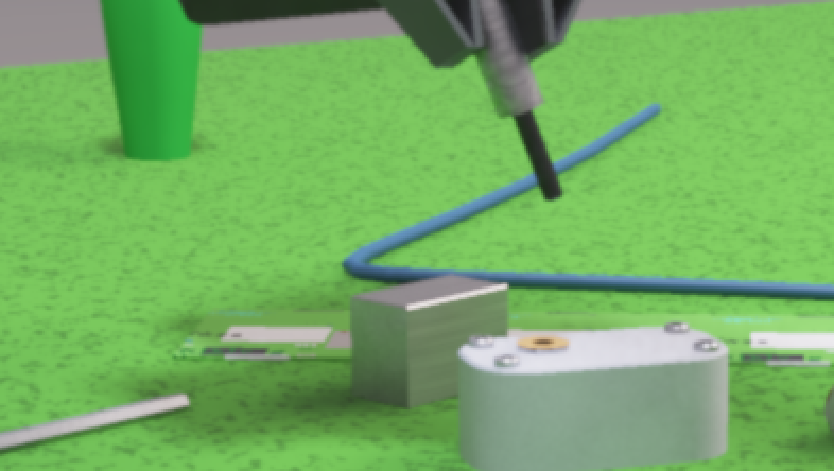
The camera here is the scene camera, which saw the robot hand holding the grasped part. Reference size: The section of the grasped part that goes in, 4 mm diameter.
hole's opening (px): x=543, y=342
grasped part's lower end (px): x=554, y=199
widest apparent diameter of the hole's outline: 23 px
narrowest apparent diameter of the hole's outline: 5 px
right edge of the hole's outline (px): x=554, y=342
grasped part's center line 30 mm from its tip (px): x=498, y=49
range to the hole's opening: 54.8 cm
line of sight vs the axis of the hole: 77 degrees
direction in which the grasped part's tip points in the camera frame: [0.31, 0.91, 0.25]
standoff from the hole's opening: 26.5 mm
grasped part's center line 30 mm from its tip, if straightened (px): x=554, y=40
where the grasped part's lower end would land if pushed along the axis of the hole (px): x=555, y=335
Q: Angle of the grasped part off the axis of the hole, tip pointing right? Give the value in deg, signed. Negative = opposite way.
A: 20
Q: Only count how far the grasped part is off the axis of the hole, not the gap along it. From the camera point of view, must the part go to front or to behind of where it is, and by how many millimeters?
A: To front, 5.4 mm
